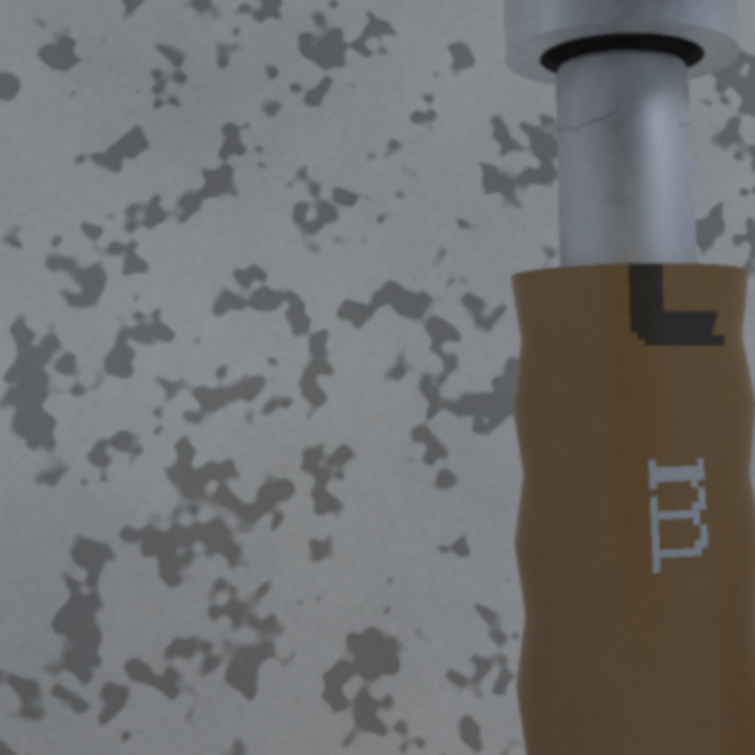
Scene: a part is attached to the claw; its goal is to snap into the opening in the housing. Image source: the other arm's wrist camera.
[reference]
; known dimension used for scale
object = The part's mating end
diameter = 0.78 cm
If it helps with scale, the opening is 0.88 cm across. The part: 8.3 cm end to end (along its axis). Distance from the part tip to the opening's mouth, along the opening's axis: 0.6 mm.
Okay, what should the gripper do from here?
It's lined up and straight, so guide it straight in.

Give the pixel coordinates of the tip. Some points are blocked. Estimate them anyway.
(621, 68)

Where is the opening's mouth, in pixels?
(621, 58)

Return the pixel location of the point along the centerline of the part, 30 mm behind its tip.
(640, 611)

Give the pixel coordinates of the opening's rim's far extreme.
(622, 78)

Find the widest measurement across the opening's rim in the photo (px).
151 px

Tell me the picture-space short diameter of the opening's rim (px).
43 px

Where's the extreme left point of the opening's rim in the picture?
(546, 61)

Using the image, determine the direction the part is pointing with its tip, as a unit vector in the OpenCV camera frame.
[-0.02, -0.98, 0.19]

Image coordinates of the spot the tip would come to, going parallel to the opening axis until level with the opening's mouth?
(621, 58)

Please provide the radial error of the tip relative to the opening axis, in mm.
0 mm
